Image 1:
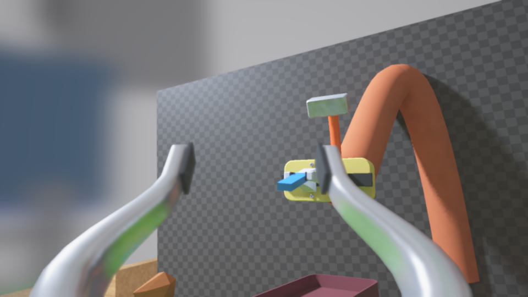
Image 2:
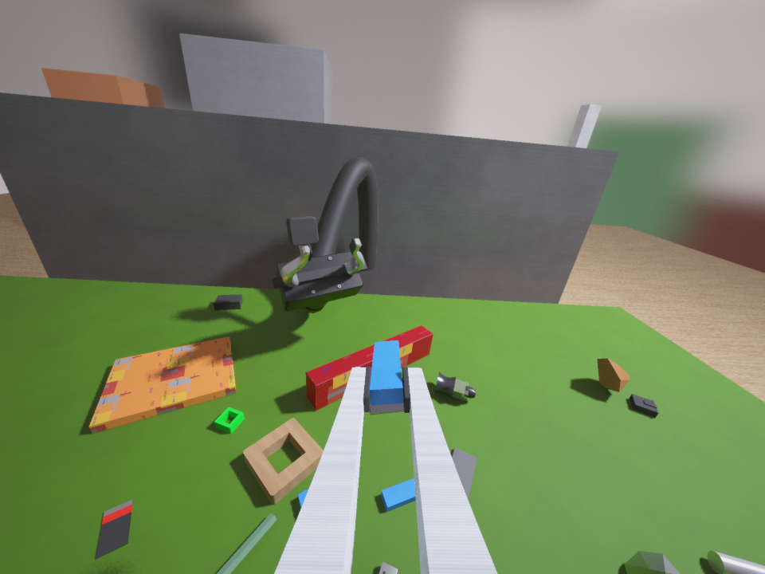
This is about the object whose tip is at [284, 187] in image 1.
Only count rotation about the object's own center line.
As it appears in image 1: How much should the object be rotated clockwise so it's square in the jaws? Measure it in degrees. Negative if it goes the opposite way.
-5
